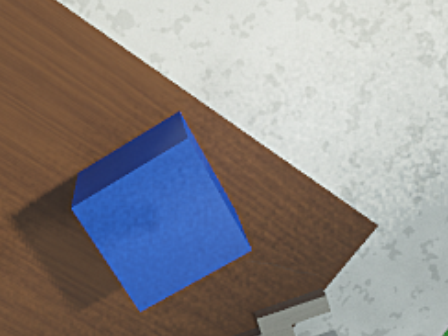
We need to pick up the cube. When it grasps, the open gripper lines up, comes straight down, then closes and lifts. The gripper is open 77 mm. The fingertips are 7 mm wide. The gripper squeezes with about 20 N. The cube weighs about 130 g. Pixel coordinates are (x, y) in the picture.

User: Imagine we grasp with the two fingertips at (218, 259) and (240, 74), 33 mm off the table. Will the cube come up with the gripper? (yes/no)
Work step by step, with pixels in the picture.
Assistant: Way in: clear.
The fingers overlap it by 20 mm from their tips.
They only catch its edge, so the first finger pushes it aside.
Answer: no
